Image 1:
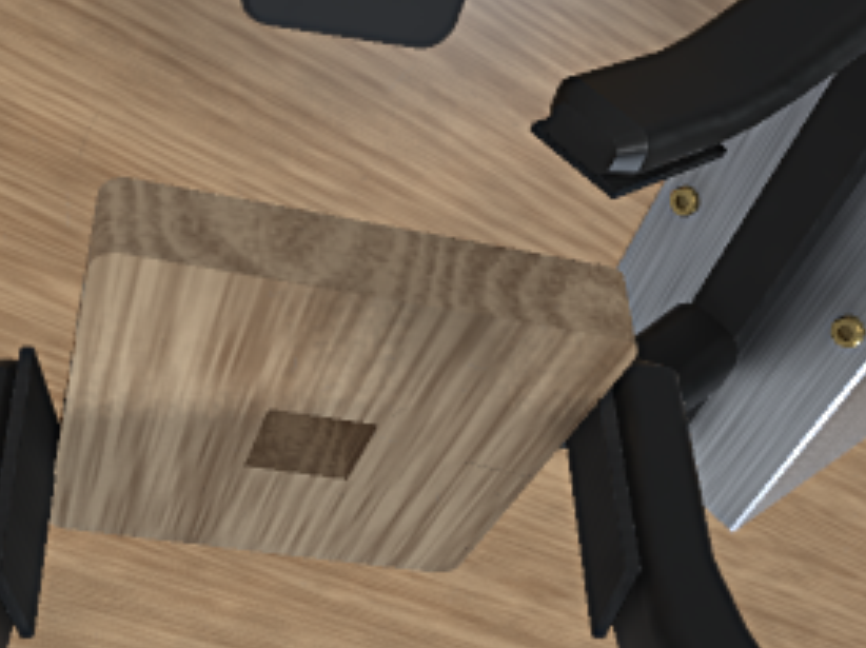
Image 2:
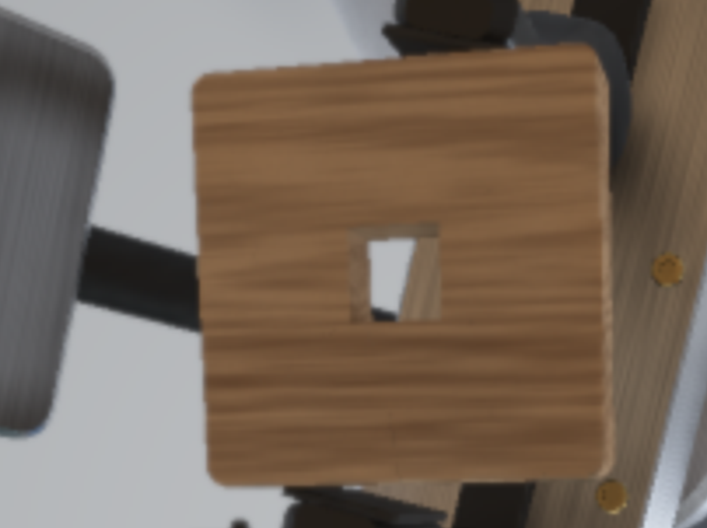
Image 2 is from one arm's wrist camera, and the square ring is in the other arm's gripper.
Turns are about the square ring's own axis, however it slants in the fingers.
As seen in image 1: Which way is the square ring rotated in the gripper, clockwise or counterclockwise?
clockwise
